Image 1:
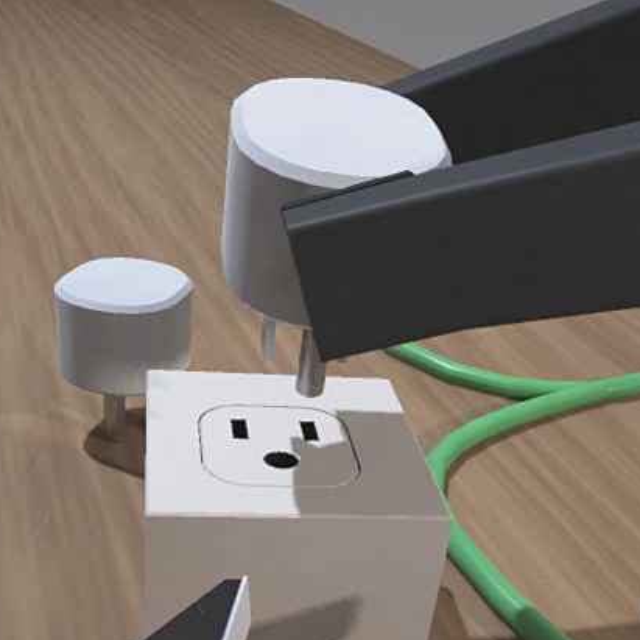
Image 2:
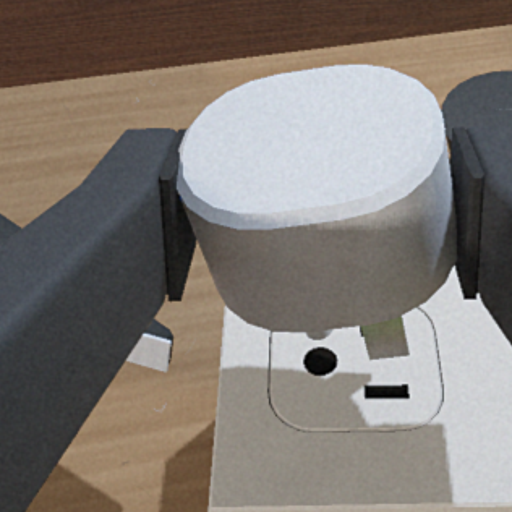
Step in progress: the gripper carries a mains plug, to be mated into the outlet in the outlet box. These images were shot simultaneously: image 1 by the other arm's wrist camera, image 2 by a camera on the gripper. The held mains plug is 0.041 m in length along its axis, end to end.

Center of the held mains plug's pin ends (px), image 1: [305, 370]
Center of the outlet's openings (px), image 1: [277, 443]
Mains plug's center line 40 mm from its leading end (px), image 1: [340, 134]
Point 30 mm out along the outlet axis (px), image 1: [293, 277]
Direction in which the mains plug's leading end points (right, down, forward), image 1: [-0.13, 0.72, 0.68]
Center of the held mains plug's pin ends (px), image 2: [355, 325]
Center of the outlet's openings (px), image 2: [354, 360]
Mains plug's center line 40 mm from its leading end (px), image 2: [307, 141]
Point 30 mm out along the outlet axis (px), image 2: [357, 241]
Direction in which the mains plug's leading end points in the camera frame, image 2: [0.18, 0.76, 0.62]
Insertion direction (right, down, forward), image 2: [0.01, 0.78, 0.63]
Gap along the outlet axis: 14 mm
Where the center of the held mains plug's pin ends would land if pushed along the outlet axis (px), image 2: [353, 378]
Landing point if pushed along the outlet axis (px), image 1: [297, 444]
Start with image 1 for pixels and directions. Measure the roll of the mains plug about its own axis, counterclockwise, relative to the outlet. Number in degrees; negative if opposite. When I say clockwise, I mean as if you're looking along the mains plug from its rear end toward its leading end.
-1
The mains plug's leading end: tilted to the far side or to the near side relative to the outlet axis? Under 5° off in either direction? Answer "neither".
Far side
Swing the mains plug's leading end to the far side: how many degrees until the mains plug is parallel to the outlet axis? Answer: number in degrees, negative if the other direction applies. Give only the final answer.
-10
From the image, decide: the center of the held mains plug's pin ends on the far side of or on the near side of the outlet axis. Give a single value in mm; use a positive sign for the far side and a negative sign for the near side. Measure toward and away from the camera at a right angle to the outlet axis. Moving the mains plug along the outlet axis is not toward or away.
0
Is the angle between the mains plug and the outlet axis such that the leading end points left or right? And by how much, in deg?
Left, 2°
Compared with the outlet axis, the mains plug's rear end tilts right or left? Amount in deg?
Right, 2°
